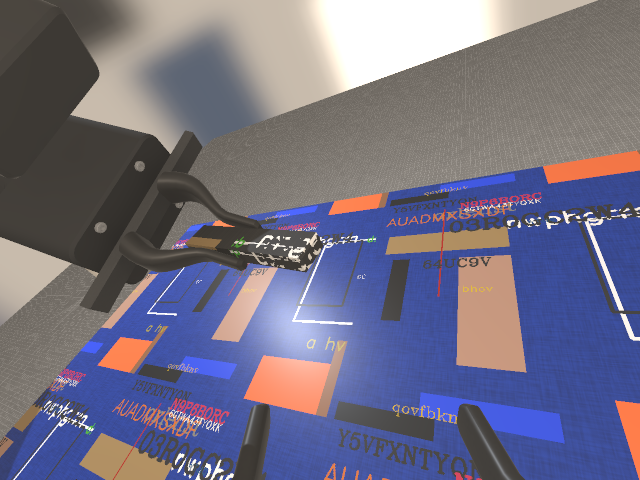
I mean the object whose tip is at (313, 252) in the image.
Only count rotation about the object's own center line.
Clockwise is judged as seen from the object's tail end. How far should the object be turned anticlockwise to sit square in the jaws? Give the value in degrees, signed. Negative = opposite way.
-19
